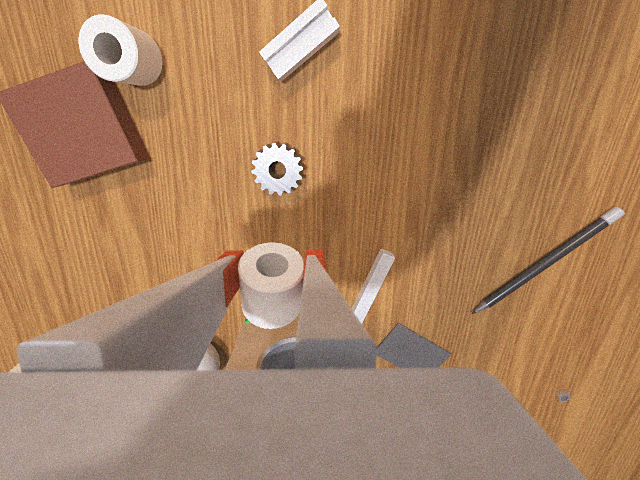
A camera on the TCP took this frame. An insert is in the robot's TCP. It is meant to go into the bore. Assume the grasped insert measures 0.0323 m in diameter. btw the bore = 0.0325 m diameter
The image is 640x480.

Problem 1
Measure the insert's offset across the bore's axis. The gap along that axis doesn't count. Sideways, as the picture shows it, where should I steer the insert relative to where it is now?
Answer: Further left
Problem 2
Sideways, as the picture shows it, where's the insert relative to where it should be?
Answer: Too far right
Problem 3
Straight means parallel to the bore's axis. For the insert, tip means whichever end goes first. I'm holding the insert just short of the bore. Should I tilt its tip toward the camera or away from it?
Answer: Toward the camera.
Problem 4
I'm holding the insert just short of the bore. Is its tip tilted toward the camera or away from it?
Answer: Away from the camera.
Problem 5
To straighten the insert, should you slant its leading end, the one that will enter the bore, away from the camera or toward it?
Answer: toward
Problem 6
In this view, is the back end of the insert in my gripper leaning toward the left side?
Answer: No
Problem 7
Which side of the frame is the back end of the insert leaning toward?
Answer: Right
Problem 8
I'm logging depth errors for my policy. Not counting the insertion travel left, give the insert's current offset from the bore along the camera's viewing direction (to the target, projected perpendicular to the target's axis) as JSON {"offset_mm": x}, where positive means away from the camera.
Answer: {"offset_mm": -2.3}
